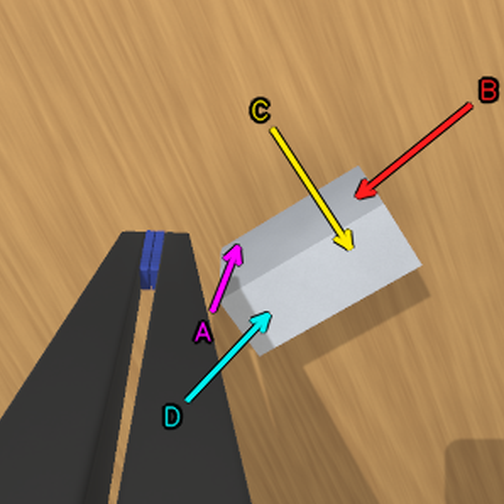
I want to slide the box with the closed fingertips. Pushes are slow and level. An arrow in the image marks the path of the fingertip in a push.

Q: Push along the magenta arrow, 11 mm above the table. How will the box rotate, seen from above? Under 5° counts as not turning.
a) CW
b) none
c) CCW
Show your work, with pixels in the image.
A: The push goes from (212, 310) to (237, 248).
In the image, it goes mostly up.
The center of mass is at (311, 255). Projected to the push's height, it's at (308, 243).
The push's line passes left of the center of mass.
Pushing up, left of the center of mass, turns it clockwise.
Answer: a
